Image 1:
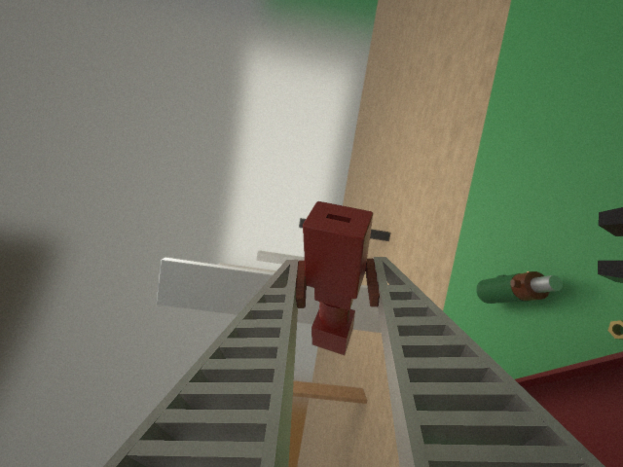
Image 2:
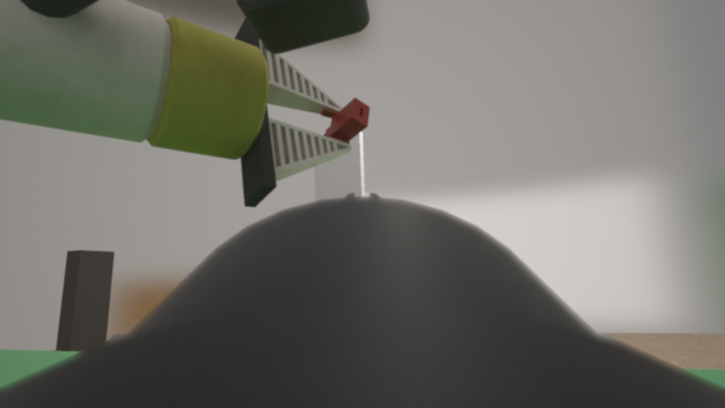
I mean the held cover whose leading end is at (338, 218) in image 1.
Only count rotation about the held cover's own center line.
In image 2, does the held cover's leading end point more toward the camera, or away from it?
toward
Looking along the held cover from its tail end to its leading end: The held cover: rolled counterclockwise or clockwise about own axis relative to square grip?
counterclockwise
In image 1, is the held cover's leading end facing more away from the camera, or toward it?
toward
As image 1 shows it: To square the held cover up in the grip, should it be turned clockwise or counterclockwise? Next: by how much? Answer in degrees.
19° counterclockwise
